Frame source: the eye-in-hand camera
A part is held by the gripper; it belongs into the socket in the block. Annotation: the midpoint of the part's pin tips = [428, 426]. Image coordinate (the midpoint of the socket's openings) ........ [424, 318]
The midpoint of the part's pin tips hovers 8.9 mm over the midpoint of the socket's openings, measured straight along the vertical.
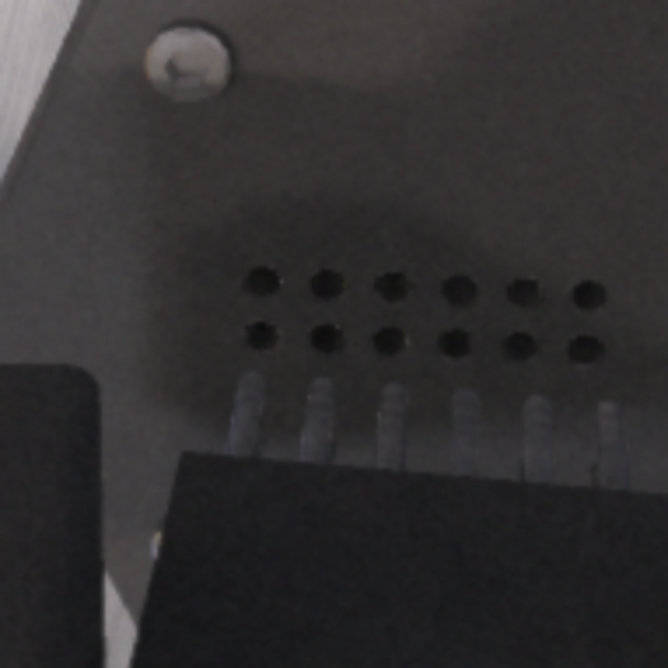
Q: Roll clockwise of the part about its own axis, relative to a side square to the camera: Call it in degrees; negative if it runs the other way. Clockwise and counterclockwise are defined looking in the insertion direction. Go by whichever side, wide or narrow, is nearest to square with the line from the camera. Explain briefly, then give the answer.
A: Across its tip, its midline runs from [253, 411] to [607, 442]
Square to the camera, that would run from [253, 410] to [607, 443]
So it's rolled about 0°
So: 0
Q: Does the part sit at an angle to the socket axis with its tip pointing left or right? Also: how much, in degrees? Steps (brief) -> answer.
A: Tip at [428, 426]
10 mm back along its center line: [418, 574]
If it were straight, that would be at [433, 575]
The difference has a component of 14.7 px left
At about 22.5 px/mm, that's 14.7 / 22.5 = 0.7 mm
Its back end leans asin(0.7 / 10) = 4° that way, so its tip points right
So: Right, 4°
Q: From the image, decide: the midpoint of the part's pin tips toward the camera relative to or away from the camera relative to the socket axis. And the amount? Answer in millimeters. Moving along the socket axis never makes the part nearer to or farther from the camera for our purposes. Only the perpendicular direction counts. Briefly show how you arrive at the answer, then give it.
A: Tip at [428, 426], socket at [424, 318]
Gap along the axis ≈ 8.9 mm
Pushed straight in, it lands at [425, 316]
Its miss has a component of 1.7 px toward the camera
Scale that way ≈ 15.49 px/mm
Offset = 1.7 / 15.49 = 0.1 mm
So: Toward, 0.1 mm
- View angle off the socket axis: 36°
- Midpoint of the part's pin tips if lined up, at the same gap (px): [427, 428]
